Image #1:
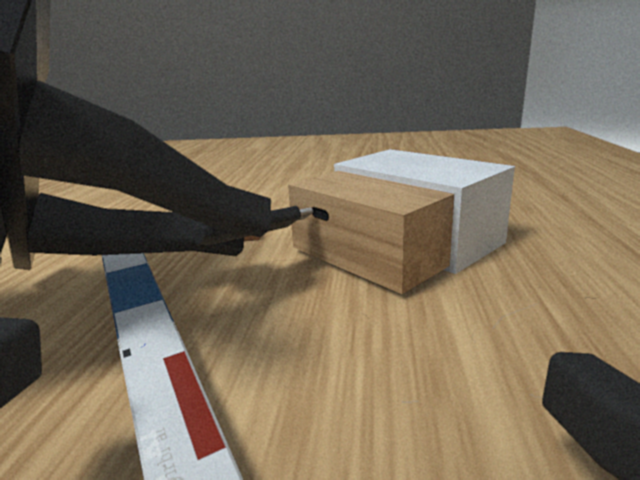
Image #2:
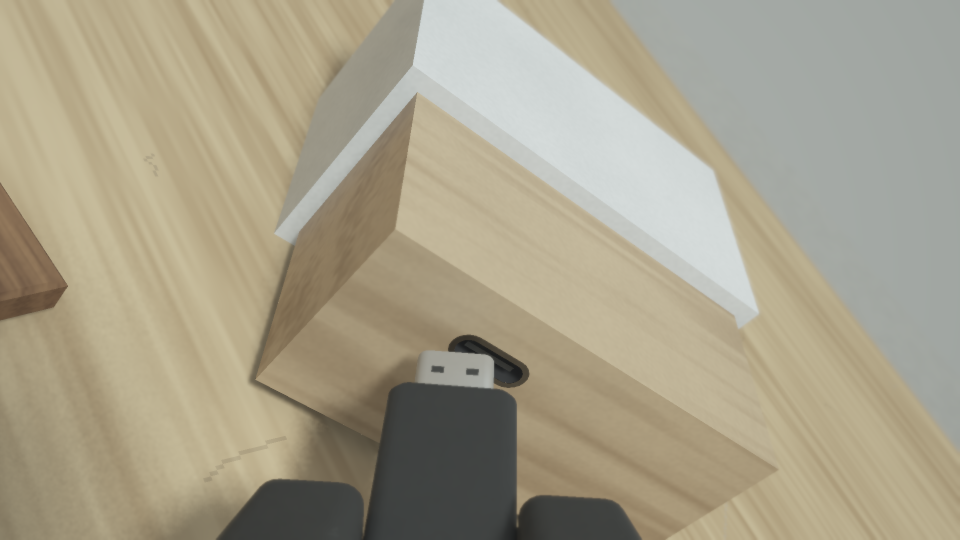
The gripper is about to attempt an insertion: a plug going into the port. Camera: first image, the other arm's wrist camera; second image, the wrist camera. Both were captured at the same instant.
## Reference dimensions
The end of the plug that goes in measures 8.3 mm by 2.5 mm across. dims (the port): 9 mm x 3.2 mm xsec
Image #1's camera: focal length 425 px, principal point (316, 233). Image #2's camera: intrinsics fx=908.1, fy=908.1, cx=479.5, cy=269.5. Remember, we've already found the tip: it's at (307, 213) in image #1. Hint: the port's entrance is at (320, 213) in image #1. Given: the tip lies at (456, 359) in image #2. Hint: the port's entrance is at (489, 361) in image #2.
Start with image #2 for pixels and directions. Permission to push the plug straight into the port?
No. Swing the plug's rear end 5.9 degrees away from the viewer, pivoting on its tip. Roll it 34.7 degrees clockwise, as seen from its rear end. Move the plug 0.004 m to the right and 0.003 m away from the viewer. Then guide it straight in.
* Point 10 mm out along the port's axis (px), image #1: (299, 220)
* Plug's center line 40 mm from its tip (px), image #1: (210, 233)
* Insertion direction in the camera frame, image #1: [0.75, -0.29, 0.60]
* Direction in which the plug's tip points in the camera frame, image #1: [0.80, -0.20, 0.57]
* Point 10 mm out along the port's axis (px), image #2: (487, 429)
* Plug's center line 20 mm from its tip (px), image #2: (444, 499)
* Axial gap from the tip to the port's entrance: 0.002 m
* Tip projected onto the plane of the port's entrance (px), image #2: (457, 344)
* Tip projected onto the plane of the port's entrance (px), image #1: (312, 211)
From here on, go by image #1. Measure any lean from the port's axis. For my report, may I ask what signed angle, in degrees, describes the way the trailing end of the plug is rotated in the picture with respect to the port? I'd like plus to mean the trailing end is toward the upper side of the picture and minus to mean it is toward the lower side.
+5.6°
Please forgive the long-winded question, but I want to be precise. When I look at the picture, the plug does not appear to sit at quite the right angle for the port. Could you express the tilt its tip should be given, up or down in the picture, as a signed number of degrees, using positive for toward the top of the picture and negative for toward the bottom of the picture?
+5.6°
